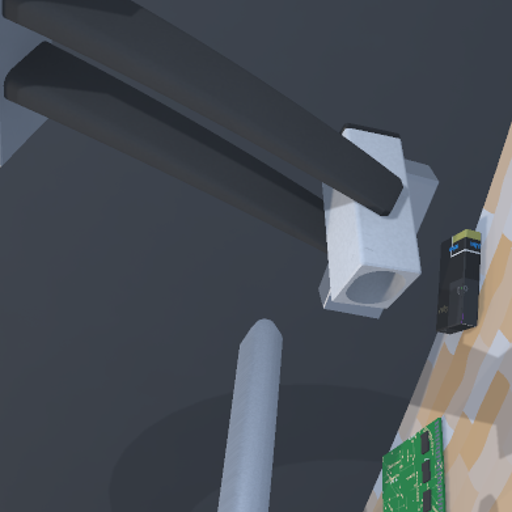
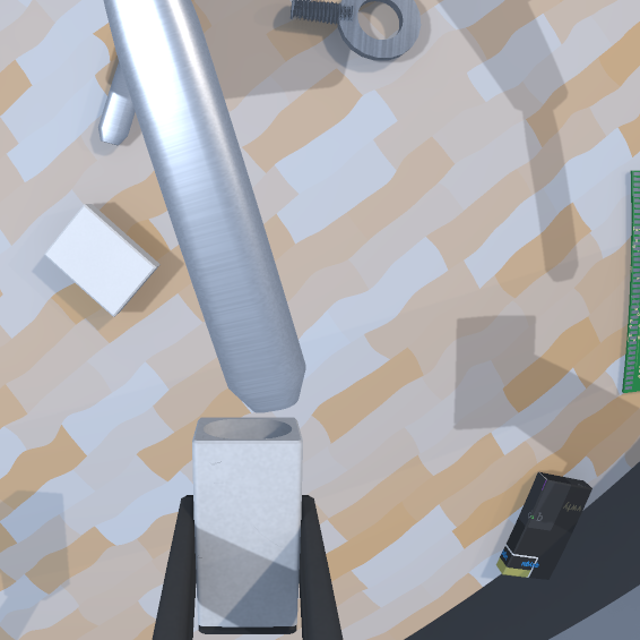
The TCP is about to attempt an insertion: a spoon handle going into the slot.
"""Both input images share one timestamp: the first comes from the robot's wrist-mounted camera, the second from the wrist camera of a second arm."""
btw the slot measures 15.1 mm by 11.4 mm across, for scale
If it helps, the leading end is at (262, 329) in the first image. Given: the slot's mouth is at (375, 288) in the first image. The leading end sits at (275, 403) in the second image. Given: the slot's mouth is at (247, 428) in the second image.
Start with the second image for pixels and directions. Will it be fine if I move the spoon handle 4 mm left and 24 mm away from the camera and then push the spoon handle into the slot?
No. Swing the spoon handle's back end 17° right and 11° away from the camera, pivoting on its leading end. Twist it 15° counterclockwise, as seen from its back end. Then make that move, and push it straight in.

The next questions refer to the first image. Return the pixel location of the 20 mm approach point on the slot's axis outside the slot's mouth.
(383, 375)

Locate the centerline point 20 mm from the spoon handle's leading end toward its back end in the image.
(254, 407)

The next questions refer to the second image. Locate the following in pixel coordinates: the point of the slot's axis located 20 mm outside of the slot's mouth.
(247, 311)

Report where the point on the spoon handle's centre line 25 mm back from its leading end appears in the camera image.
(214, 215)

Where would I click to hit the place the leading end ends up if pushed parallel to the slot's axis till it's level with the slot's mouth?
(274, 482)

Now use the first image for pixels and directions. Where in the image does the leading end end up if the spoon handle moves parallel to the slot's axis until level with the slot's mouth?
(261, 281)

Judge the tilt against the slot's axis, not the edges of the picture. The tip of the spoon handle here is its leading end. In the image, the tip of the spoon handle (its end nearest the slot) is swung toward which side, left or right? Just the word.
right

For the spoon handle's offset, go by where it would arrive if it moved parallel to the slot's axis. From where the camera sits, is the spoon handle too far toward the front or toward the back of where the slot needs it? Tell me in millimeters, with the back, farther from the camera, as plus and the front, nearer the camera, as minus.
-6 mm

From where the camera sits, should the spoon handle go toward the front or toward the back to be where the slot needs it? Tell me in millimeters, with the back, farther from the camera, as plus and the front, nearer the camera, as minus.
+6 mm
